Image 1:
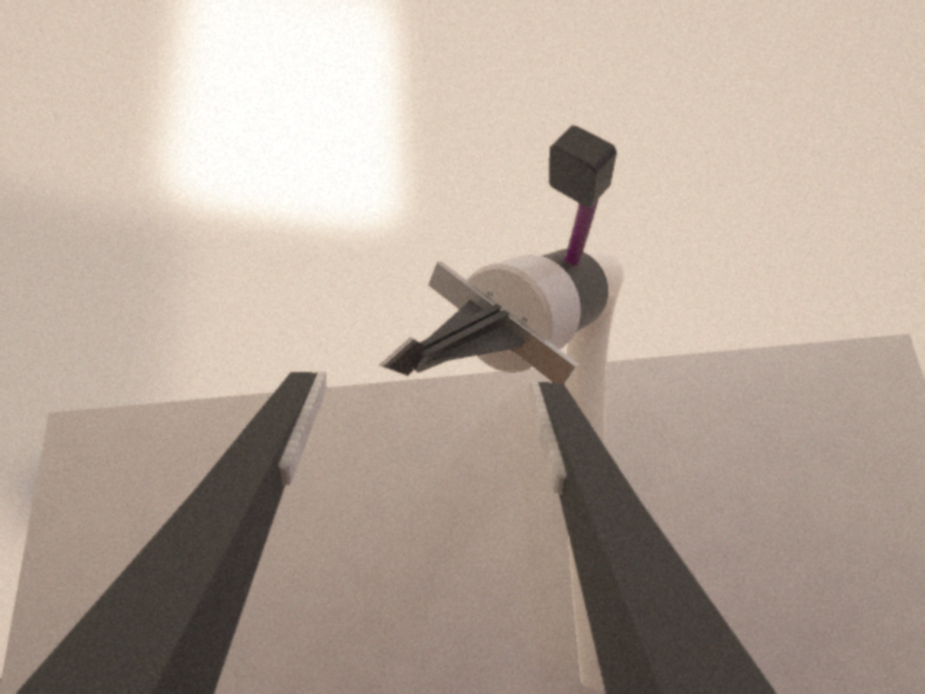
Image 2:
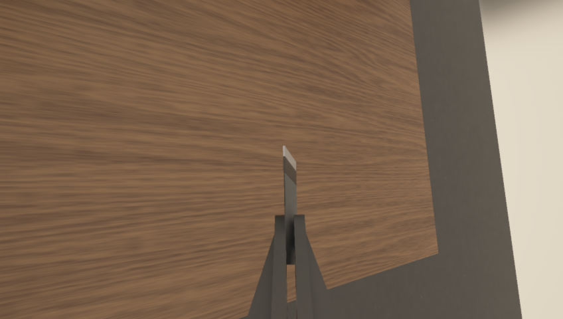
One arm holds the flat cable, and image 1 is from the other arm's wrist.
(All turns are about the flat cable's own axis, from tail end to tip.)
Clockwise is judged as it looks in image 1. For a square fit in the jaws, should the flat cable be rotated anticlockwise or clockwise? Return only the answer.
anticlockwise
